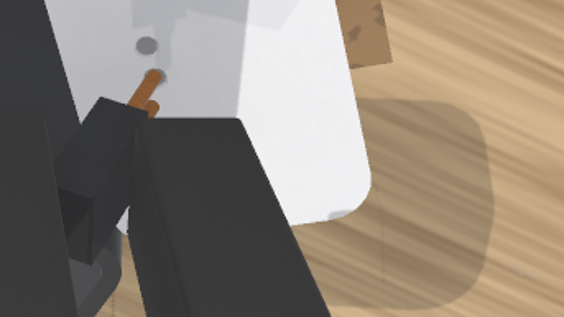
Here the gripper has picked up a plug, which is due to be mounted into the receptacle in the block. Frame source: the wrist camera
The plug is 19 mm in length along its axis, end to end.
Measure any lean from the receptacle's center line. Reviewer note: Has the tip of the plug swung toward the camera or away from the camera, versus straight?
The tip has swung 4.3° toward the camera.

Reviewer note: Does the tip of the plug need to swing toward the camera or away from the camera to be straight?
The tip needs to swing 4.3° away from the camera.

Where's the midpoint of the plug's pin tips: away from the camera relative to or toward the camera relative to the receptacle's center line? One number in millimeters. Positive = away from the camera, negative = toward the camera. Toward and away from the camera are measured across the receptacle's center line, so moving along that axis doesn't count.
1

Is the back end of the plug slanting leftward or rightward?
It slants leftward.

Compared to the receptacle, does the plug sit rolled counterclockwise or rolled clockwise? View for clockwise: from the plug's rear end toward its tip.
clockwise

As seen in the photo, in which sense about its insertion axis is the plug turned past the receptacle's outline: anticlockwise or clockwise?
clockwise

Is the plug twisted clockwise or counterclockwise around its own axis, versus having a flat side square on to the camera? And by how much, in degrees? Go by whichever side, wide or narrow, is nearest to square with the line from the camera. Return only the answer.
22.0° counterclockwise

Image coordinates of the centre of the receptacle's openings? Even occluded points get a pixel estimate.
(150, 63)

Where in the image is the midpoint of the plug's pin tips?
(153, 91)

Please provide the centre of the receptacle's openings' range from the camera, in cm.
14.4 cm

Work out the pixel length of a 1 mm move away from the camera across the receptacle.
9.1

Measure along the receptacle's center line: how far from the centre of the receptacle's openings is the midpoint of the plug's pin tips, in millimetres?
3 mm

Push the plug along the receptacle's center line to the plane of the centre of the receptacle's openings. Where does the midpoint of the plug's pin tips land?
(153, 74)

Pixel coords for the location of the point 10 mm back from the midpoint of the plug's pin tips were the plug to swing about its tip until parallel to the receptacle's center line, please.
(153, 155)

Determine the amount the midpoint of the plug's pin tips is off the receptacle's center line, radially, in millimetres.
1
